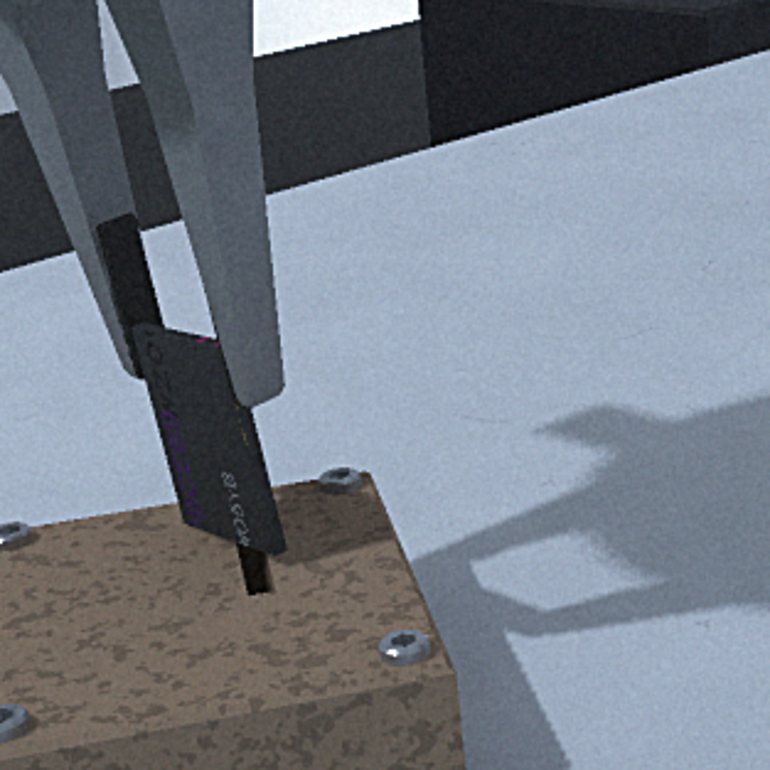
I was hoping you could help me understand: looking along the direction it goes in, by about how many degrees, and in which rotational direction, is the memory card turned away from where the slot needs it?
29° counterclockwise

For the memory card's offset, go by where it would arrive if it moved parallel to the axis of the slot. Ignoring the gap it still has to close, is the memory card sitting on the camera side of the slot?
No

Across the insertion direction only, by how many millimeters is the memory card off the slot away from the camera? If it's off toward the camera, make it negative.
+4.8 mm

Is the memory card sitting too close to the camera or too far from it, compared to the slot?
Too far

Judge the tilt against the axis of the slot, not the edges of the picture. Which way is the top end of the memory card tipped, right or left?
It's tipped left.

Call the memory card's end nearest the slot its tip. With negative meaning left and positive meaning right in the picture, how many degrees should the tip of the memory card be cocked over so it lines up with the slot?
-7°

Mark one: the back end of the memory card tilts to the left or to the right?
left

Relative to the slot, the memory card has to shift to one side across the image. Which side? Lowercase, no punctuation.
right
